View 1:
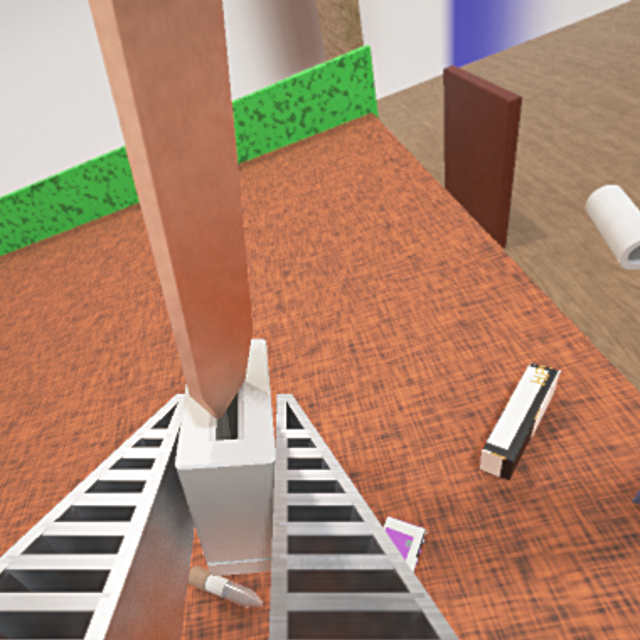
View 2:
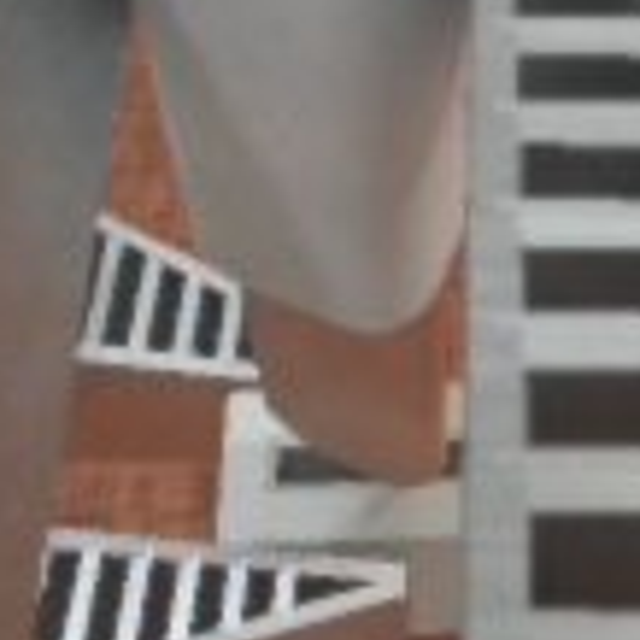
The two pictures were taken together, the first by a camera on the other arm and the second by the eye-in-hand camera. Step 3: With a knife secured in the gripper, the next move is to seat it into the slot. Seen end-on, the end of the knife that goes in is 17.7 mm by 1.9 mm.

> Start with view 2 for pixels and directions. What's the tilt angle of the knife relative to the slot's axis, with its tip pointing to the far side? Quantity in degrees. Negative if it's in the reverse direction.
-1

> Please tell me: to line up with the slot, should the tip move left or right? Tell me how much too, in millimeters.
right, 1.7 mm

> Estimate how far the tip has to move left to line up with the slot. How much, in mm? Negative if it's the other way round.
-1.7

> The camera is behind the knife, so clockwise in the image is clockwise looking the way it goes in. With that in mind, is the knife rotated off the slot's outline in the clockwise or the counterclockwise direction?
It's rotated off in the clockwise direction.
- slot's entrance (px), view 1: (227, 392)
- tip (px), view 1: (230, 398)
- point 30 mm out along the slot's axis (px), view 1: (200, 200)
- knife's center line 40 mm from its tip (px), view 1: (181, 90)
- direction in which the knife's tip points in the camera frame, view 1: [0.02, 0.72, 0.70]
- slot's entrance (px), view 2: (374, 459)
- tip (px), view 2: (357, 465)
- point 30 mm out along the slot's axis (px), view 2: (359, 335)
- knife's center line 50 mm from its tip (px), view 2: (329, 218)
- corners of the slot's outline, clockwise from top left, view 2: (277, 444), (472, 437), (473, 474), (275, 481)
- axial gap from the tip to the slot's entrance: 0.2 mm
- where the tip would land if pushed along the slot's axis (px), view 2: (357, 465)
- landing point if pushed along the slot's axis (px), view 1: (230, 398)
